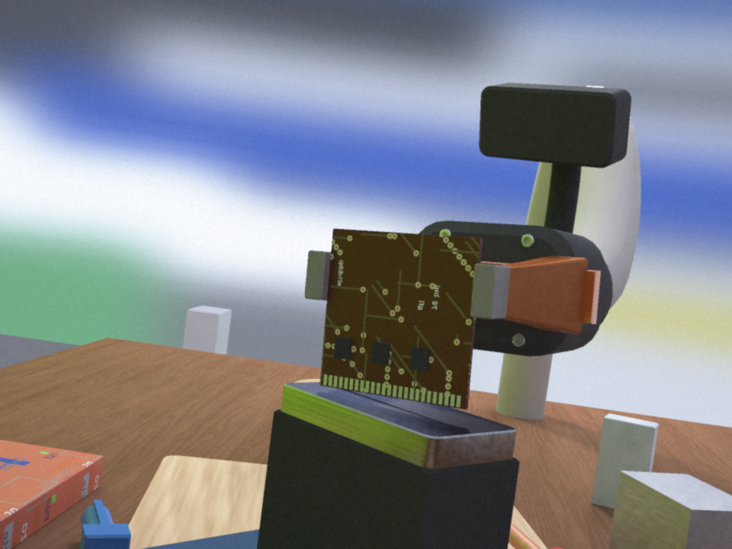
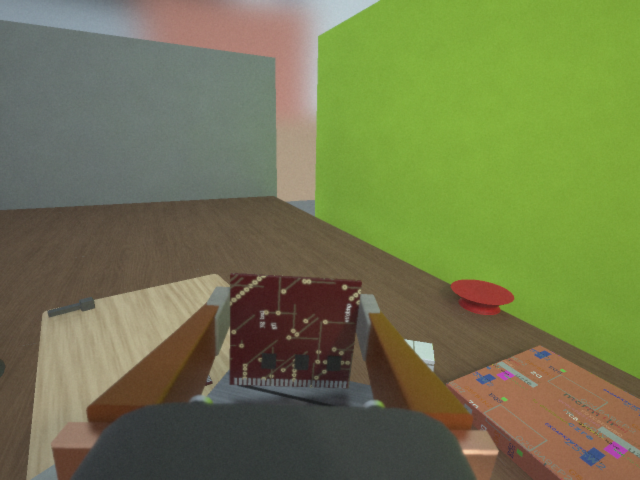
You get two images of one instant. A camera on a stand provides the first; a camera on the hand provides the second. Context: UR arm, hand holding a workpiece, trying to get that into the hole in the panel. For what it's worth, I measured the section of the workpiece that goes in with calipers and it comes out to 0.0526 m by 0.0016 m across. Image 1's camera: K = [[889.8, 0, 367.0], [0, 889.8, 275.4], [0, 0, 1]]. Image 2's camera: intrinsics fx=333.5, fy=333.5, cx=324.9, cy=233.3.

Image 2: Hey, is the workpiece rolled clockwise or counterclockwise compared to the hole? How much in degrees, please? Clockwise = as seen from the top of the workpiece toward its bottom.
counterclockwise, 19 degrees

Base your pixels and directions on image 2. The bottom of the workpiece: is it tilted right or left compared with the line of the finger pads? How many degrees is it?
0 degrees

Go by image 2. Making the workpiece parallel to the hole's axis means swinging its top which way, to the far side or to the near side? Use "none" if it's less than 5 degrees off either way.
none

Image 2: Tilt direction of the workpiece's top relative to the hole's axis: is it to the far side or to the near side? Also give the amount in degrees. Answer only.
near side, 1 degree

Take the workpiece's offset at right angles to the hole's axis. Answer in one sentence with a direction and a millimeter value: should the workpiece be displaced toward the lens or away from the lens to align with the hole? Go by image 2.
It should be displaced 3.2 mm toward the lens.

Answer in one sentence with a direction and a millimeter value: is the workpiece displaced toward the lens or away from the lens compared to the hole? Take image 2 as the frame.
It is displaced 3.2 mm away from the lens.

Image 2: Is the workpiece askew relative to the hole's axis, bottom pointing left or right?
left

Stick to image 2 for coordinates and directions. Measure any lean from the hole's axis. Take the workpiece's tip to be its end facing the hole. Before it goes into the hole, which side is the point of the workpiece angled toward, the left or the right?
It's angled toward the left.

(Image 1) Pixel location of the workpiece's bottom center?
[390, 397]

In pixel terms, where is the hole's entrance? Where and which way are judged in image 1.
[390, 405]

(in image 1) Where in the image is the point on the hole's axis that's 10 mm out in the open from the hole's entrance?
[394, 375]

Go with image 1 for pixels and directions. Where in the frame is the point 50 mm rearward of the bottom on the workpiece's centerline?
[403, 241]

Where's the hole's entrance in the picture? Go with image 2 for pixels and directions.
[292, 397]

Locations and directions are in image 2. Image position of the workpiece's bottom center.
[290, 385]

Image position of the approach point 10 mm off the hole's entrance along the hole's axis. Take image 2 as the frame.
[292, 377]

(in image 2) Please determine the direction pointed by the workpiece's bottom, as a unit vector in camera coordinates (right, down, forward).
[-0.08, 0.96, 0.28]

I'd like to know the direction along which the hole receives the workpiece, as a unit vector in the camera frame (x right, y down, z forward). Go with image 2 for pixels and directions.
[-0.03, 0.96, 0.27]

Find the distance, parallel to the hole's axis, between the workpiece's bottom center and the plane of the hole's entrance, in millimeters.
3.3 mm

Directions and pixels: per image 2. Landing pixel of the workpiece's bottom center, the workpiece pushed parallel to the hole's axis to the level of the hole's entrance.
[290, 391]

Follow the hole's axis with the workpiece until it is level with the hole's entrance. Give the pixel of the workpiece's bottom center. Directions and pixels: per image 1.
[389, 407]

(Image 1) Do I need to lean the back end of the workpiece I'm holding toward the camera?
Yes.

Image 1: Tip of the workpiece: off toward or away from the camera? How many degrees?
Toward, 2°

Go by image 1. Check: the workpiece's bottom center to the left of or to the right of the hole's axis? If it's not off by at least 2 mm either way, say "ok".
ok
